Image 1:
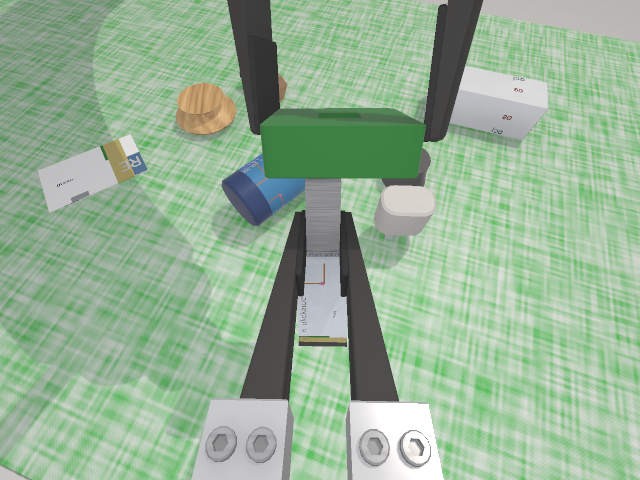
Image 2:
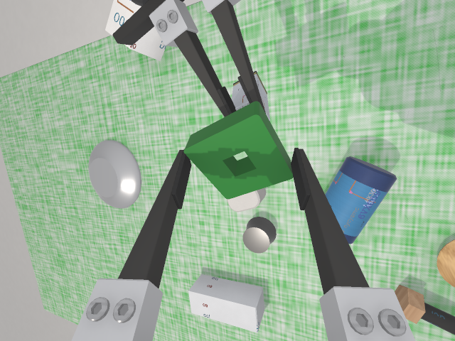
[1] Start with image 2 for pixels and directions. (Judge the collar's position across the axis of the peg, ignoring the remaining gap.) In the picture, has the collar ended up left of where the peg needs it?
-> Yes

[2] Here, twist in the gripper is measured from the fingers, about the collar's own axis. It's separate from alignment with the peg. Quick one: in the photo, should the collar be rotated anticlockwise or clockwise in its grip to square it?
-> It should be rotated clockwise in its grip.

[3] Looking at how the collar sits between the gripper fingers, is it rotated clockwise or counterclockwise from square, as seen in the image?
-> Counterclockwise

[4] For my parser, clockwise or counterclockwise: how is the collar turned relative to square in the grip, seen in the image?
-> counterclockwise

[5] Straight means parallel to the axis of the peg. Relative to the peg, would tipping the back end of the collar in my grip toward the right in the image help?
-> Yes

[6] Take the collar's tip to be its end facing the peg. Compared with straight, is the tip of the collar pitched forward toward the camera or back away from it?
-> The tip is pitched back away from the camera.
